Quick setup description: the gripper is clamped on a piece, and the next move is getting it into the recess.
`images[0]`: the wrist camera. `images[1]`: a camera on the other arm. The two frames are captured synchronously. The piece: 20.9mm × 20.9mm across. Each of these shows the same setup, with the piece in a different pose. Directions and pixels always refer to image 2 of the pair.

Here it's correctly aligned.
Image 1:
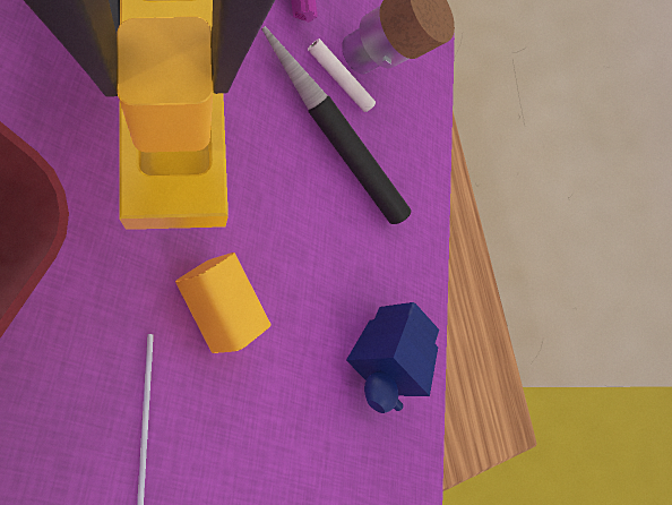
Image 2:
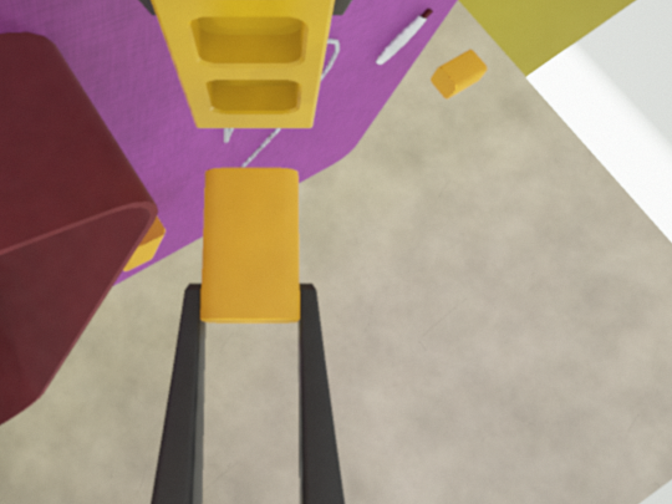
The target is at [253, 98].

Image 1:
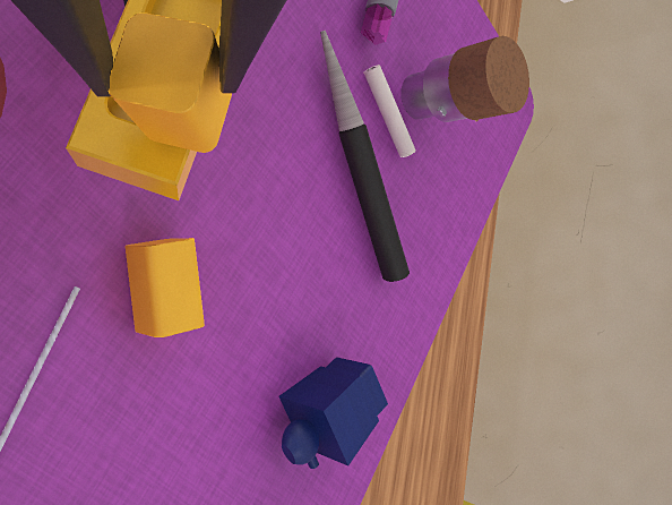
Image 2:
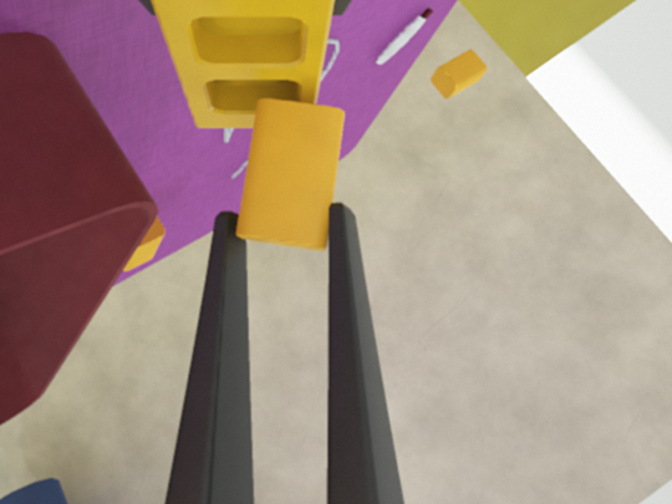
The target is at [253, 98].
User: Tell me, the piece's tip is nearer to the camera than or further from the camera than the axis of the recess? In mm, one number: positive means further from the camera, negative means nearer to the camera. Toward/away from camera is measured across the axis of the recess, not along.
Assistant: 4
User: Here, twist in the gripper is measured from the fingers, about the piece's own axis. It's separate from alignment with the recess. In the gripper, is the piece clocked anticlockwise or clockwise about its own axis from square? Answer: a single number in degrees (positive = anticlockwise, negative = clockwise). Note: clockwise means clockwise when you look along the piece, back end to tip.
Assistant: -18
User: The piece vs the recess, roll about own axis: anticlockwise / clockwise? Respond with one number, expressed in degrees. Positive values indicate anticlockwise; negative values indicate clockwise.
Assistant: 3
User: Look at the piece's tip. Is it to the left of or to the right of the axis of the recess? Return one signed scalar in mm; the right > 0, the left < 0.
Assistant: 12
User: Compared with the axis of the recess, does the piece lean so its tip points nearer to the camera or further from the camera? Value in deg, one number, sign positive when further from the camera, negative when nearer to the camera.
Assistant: -6
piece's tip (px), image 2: [301, 113]

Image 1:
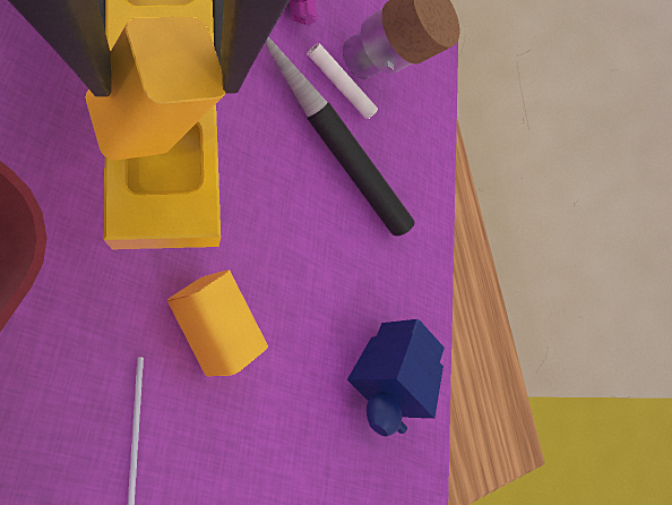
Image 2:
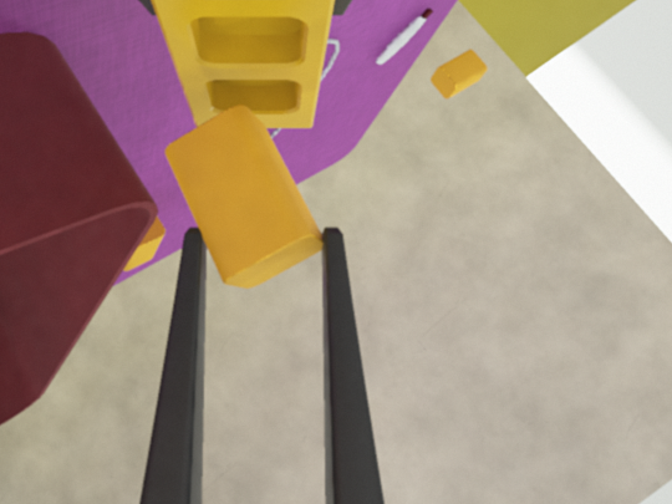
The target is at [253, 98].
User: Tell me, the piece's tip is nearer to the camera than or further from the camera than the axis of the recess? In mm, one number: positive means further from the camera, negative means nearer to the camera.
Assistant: -5
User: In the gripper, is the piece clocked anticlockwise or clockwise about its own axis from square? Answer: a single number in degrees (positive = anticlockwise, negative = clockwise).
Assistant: 17
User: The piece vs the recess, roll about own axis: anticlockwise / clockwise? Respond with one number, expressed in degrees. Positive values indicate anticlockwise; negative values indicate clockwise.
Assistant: 16
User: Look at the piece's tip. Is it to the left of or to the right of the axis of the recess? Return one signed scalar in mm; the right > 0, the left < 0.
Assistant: -9
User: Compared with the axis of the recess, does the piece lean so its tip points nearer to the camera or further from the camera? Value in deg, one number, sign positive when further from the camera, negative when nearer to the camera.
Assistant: 8
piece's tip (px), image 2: [216, 138]
